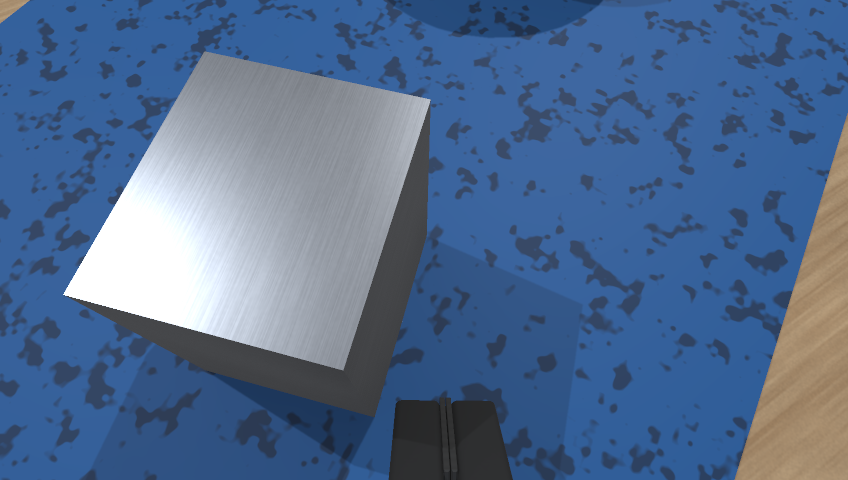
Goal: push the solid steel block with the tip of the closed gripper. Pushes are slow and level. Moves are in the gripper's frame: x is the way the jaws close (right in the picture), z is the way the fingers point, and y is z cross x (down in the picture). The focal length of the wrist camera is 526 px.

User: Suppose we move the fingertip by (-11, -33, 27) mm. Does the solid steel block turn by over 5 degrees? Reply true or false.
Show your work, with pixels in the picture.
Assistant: The push goes from (444, 439) to (399, 262).
In the picture, it goes mostly up.
The center of mass is at (299, 256). Projected to the push's height, it's at (312, 280).
The push's line passes right of the center of mass.
Pushing up, right of the center of mass, turns it counterclockwise.
Answer: true
